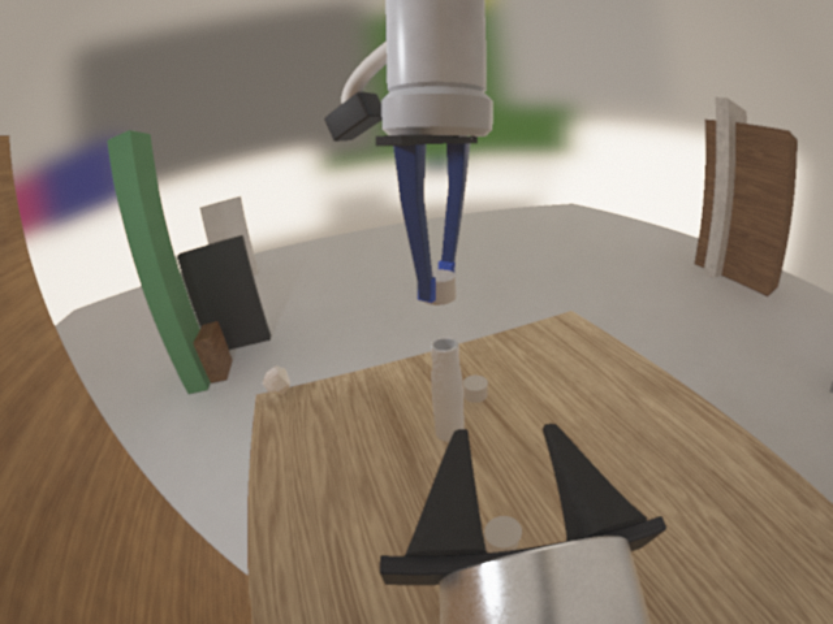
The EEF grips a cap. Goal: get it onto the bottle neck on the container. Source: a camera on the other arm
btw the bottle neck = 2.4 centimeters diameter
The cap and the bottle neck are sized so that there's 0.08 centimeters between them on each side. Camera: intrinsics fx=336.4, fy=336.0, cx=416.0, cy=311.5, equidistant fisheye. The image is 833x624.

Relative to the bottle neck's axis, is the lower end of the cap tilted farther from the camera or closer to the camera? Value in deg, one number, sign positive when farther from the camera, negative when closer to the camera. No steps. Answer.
0

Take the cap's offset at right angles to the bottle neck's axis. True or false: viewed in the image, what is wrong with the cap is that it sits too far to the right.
False

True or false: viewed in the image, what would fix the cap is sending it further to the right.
True

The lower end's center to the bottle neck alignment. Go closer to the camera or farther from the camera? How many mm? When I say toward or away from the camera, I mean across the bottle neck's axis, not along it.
2.0 mm farther

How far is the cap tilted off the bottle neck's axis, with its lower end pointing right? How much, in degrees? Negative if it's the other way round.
-1

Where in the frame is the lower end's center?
(438, 297)

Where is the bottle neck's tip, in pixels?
(444, 344)

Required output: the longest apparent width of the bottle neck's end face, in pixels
27

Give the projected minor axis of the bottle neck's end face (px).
14

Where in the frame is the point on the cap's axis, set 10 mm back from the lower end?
(437, 286)

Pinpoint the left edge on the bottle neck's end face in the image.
(431, 345)

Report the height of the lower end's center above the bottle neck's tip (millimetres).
45.0

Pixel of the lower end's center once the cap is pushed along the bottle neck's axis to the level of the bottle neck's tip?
(441, 345)

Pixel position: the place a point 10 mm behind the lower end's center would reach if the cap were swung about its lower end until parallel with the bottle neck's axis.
(437, 286)
